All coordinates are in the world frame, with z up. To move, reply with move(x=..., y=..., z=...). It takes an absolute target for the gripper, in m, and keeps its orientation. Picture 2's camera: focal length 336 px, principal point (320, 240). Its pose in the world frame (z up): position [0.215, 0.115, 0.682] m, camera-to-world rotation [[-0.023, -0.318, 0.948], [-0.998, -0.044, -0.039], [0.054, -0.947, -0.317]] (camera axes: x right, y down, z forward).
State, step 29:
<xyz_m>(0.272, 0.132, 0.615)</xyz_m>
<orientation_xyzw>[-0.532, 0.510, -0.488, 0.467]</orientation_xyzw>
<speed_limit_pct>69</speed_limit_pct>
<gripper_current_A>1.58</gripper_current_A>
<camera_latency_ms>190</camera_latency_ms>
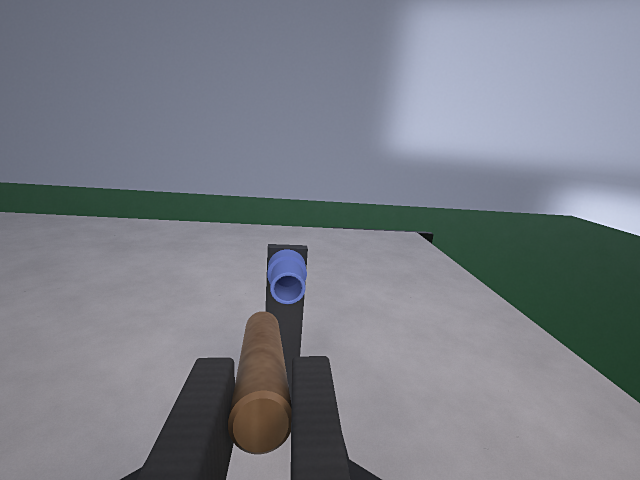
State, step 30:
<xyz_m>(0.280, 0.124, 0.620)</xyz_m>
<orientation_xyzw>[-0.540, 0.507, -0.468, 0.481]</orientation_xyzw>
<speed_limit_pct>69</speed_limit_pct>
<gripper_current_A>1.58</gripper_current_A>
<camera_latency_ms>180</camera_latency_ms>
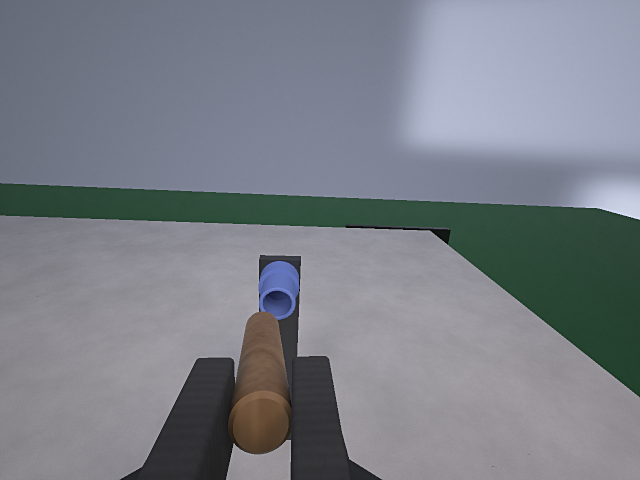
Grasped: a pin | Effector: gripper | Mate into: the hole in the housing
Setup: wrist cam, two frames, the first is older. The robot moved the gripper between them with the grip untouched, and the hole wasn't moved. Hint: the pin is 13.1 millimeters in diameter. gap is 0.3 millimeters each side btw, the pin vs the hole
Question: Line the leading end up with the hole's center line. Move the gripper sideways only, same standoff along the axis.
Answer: move(x=0.280, y=0.119, z=0.617)
